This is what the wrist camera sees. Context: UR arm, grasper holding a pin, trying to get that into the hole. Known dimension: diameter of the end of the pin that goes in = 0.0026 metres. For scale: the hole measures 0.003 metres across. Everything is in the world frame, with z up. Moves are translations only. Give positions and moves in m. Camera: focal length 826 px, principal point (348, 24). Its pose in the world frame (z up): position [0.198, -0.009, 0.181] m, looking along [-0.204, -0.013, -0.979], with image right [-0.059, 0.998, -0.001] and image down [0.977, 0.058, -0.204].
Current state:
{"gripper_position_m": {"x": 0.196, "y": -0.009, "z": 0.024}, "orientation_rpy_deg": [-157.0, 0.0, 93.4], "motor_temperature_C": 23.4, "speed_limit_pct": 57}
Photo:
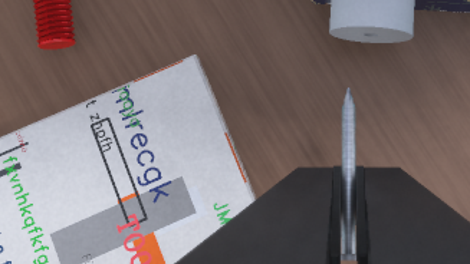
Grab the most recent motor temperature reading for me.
23.4 C

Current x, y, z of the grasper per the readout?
{"x": 0.196, "y": -0.009, "z": 0.024}

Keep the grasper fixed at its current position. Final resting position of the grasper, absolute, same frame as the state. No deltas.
{"x": 0.196, "y": -0.009, "z": 0.024}
